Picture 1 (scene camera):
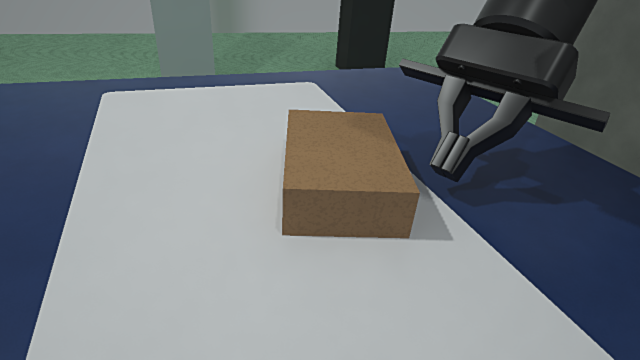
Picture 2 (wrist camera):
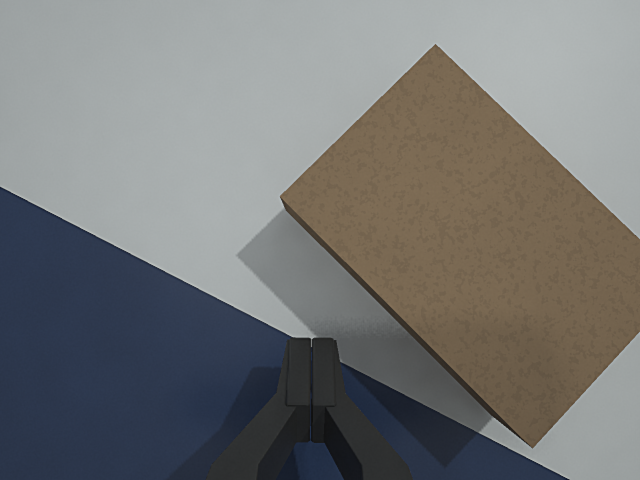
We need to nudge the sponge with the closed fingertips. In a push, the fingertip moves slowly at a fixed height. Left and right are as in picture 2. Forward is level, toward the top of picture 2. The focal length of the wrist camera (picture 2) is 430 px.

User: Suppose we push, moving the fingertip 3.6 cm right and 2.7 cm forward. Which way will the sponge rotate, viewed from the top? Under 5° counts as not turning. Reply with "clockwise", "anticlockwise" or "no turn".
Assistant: no turn

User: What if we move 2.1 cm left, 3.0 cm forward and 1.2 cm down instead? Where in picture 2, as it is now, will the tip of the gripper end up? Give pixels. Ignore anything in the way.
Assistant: (254, 267)

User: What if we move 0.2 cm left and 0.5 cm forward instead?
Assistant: (305, 342)

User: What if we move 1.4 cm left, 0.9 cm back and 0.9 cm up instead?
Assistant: (266, 394)

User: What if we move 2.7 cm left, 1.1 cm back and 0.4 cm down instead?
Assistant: (230, 387)
